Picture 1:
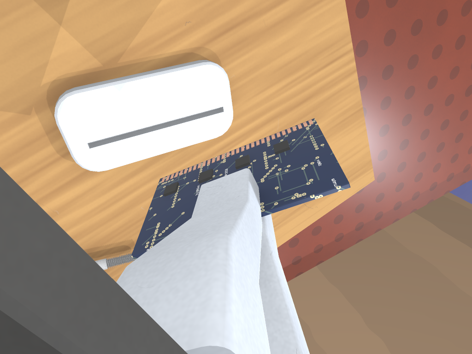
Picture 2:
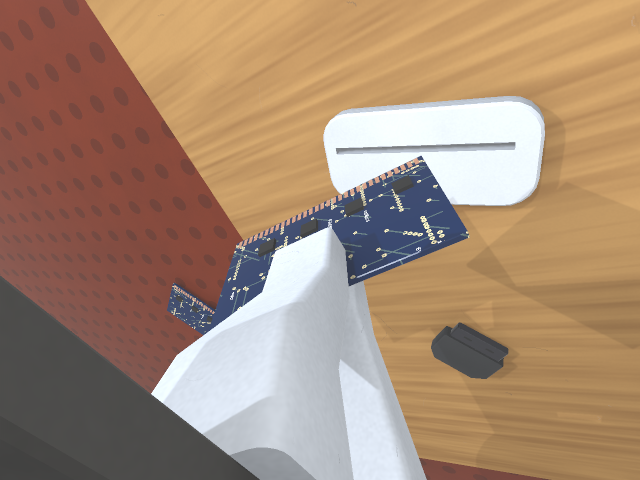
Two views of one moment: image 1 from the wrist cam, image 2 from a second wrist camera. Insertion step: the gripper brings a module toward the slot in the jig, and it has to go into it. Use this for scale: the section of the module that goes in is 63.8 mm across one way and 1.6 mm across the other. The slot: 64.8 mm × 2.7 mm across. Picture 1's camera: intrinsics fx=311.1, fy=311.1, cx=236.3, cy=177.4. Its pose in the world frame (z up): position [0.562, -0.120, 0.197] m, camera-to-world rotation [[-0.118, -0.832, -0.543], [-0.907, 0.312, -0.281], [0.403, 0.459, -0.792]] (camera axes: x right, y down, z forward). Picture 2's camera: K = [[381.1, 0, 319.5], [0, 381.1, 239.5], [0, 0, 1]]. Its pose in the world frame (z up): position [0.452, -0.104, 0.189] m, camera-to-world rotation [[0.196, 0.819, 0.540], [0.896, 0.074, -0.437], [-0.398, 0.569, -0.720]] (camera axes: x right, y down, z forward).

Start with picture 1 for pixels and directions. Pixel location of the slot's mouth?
x=160, y=126

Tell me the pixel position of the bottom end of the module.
x=233, y=151

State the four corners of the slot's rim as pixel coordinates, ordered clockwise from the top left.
x=87, y=143, x=222, y=106, x=223, y=111, x=89, y=148

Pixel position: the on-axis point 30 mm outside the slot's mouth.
x=175, y=151

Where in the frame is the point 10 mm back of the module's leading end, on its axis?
x=233, y=165

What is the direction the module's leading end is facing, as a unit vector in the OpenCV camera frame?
[0.00, -0.55, 0.84]

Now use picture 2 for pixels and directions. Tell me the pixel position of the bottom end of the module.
x=323, y=204

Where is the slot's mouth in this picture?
x=416, y=148

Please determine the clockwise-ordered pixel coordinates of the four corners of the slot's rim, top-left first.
x=335, y=148, x=515, y=142, x=514, y=149, x=337, y=154

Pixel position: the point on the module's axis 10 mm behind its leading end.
x=324, y=220

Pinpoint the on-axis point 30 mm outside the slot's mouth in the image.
x=396, y=187

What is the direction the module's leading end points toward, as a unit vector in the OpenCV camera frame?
[0.00, -0.55, 0.84]

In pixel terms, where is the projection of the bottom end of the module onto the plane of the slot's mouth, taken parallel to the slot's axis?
x=367, y=148

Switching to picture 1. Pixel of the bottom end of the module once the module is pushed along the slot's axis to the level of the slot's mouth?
x=198, y=117

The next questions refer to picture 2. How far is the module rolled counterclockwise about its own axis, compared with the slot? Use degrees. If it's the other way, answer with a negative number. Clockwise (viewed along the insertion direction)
17

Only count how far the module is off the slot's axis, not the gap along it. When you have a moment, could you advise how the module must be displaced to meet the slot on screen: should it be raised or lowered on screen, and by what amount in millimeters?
Raised, 3.5 mm

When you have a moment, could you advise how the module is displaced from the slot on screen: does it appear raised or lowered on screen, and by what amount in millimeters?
Lowered, 3.5 mm

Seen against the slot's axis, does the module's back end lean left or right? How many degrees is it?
right, 23 degrees

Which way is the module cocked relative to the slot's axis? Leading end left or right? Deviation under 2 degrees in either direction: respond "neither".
left

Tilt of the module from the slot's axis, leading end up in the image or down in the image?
down

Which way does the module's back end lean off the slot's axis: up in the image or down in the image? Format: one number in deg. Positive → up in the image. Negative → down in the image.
5

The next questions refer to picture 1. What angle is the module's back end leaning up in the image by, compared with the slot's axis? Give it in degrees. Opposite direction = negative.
-3
